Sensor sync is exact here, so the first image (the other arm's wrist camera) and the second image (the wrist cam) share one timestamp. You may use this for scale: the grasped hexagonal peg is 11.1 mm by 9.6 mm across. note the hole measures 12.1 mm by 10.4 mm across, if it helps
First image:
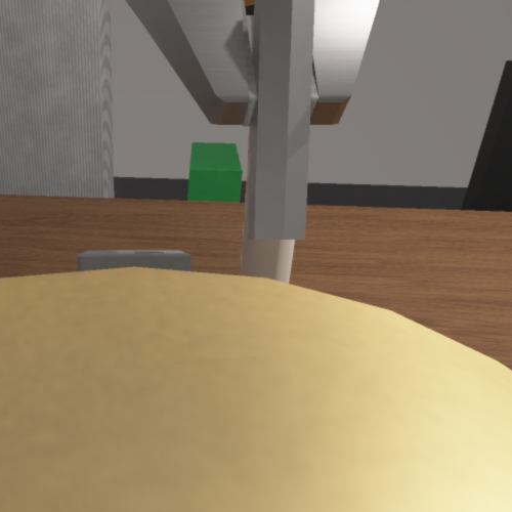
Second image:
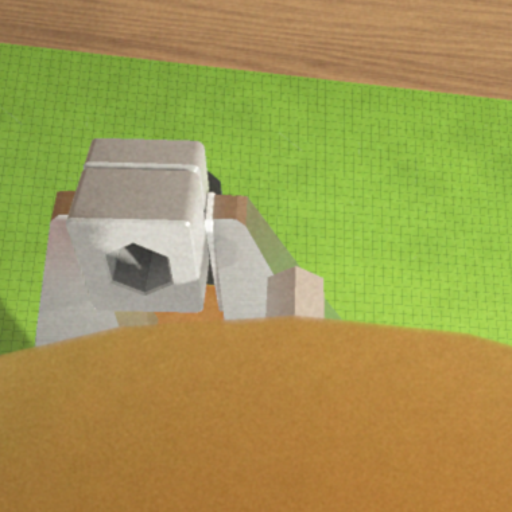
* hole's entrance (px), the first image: (134, 252)
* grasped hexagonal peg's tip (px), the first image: (275, 239)
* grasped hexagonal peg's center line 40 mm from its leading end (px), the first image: (283, 19)
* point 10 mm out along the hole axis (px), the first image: (134, 200)
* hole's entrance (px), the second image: (138, 270)
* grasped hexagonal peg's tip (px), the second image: (295, 288)
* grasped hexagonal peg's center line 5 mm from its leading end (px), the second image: (295, 310)
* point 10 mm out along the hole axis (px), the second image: (129, 312)
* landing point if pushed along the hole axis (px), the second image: (295, 278)
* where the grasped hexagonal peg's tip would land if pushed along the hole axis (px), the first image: (275, 252)
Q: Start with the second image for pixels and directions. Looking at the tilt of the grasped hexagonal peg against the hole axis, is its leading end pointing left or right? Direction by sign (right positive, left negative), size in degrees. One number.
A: 0
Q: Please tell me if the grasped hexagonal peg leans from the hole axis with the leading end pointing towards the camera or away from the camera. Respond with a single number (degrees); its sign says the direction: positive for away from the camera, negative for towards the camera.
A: 0
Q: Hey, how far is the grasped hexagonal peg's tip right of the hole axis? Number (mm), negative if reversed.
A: 27.1
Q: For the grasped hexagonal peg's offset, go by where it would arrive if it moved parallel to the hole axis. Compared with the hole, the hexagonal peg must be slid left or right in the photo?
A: Left
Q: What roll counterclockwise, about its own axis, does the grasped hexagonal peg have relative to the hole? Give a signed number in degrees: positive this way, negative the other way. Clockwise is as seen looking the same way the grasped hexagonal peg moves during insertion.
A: 0
